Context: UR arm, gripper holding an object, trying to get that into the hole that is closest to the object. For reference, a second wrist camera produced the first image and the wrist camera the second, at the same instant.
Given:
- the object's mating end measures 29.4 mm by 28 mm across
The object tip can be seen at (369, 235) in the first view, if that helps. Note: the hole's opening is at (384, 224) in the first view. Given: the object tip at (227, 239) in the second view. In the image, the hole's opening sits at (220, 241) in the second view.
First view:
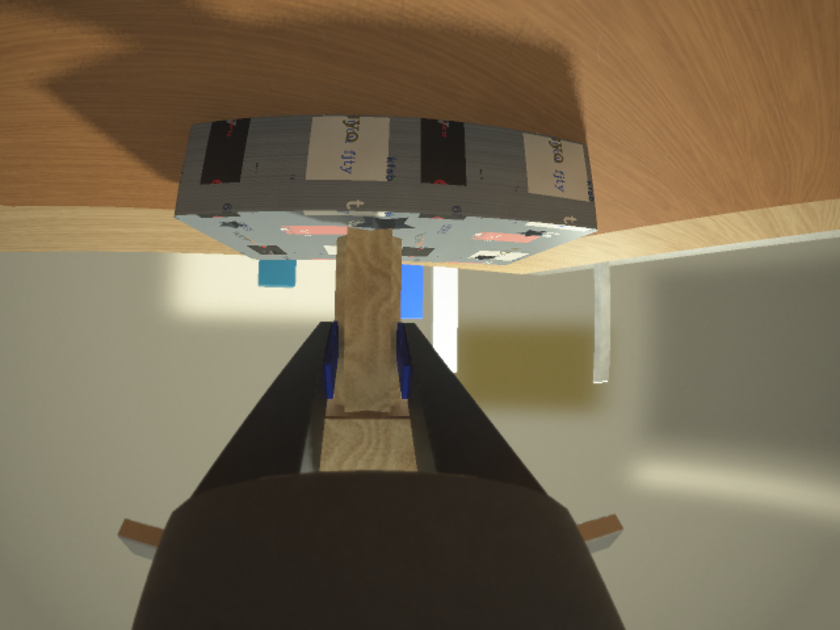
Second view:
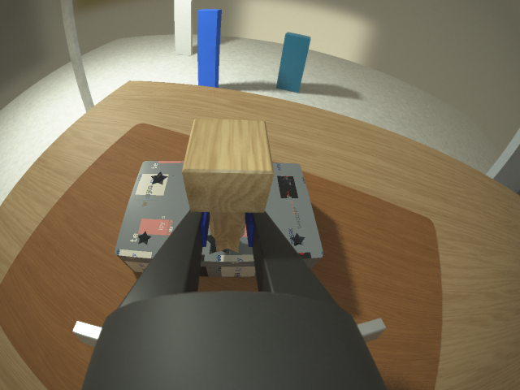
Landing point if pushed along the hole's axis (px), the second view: (227, 242)
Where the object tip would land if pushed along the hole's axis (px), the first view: (370, 223)
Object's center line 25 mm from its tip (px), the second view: (227, 225)
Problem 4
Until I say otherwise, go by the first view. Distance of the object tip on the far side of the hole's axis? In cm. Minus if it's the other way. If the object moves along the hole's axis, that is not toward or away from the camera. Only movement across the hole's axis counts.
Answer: -0.1
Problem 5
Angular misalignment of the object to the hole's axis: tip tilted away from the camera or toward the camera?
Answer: Away
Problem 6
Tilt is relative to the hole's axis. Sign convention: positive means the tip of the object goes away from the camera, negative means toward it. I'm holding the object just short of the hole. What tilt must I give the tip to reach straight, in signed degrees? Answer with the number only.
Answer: -2
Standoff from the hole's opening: 0.5 cm
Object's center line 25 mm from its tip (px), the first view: (368, 292)
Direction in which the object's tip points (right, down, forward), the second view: [-0.11, 0.63, 0.77]
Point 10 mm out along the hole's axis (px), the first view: (383, 246)
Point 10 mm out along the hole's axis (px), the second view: (219, 236)
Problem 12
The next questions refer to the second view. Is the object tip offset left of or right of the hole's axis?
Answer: Right
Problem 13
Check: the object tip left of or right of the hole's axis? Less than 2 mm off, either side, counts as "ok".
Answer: Right
